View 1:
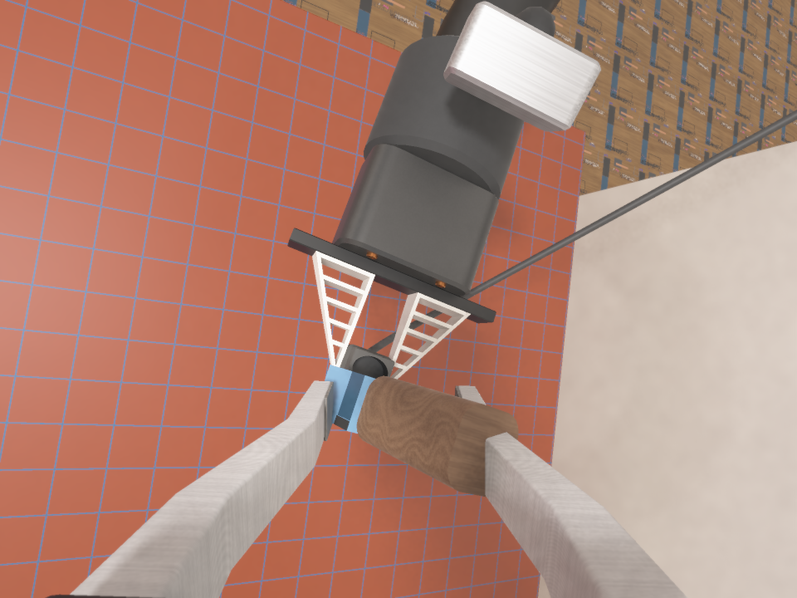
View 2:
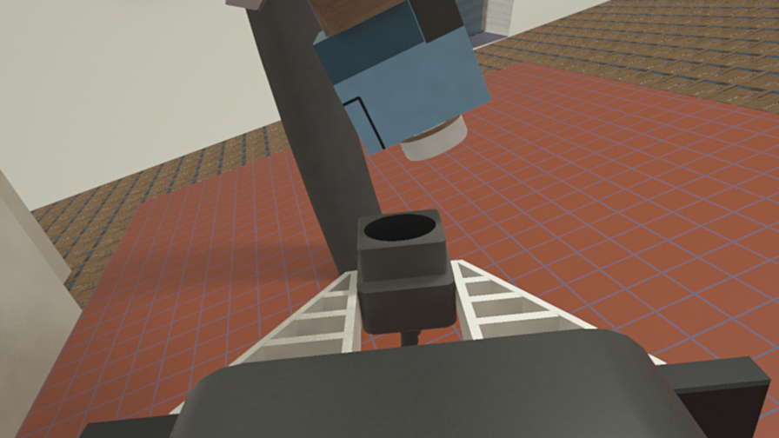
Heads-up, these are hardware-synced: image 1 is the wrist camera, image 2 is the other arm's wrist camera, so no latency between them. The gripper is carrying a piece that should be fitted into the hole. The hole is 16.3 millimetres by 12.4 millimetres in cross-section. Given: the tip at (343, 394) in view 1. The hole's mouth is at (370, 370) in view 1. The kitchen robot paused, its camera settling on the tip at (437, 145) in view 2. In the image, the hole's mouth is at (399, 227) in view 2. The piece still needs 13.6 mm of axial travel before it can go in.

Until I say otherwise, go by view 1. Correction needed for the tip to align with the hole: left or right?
right

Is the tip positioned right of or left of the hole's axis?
left

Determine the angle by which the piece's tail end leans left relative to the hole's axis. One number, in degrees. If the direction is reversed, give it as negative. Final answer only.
-18.0

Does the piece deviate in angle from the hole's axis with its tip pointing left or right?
left

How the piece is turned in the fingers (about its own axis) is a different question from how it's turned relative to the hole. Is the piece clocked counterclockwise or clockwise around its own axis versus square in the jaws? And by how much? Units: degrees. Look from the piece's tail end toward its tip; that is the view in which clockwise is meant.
19.5° clockwise

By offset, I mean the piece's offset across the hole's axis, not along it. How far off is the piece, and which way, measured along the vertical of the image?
8 mm toward the bottom

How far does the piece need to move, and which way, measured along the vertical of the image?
8 mm toward the top

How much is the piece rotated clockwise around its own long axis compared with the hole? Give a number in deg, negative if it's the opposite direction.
-1.0

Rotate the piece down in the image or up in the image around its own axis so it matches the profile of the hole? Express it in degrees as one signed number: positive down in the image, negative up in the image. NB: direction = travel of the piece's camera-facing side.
-1.0

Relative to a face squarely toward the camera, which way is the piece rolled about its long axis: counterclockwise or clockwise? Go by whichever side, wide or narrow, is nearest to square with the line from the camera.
counterclockwise

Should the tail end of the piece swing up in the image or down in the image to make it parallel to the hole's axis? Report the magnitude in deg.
6.2° up

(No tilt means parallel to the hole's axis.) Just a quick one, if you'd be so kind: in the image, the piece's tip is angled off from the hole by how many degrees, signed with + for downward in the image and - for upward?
-6.2°
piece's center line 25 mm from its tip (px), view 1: (377, 407)
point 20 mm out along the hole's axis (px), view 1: (382, 373)
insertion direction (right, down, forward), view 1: [-0.29, 0.10, 0.95]
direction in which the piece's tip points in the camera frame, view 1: [-0.57, -0.03, 0.82]
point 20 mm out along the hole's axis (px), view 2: (391, 142)
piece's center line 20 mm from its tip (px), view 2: (402, 65)
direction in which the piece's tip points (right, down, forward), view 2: [0.42, 0.79, 0.45]
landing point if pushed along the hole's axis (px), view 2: (440, 198)
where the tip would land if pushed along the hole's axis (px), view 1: (337, 390)

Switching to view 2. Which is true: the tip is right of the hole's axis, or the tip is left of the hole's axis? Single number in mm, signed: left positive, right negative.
-10
